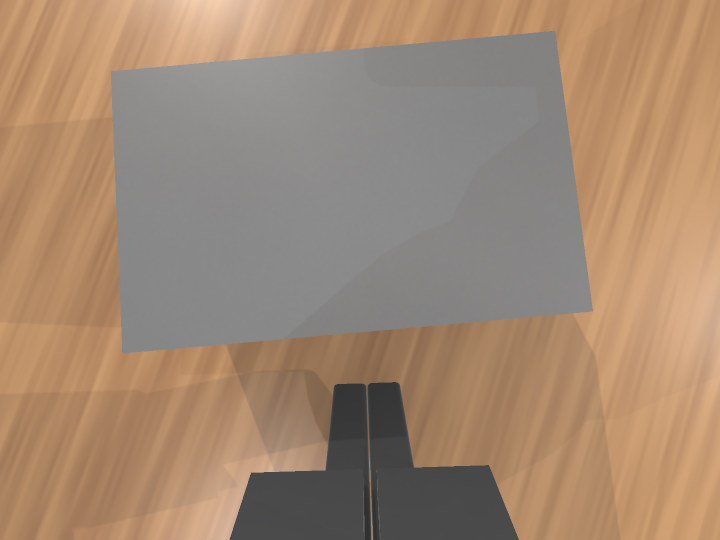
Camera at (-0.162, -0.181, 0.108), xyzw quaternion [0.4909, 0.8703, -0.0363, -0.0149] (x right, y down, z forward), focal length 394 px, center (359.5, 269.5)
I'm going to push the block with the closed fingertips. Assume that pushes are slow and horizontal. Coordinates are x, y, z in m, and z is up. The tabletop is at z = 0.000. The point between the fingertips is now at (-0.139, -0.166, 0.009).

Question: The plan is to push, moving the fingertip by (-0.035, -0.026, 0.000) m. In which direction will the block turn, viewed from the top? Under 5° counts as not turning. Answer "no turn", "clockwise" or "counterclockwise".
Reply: no turn
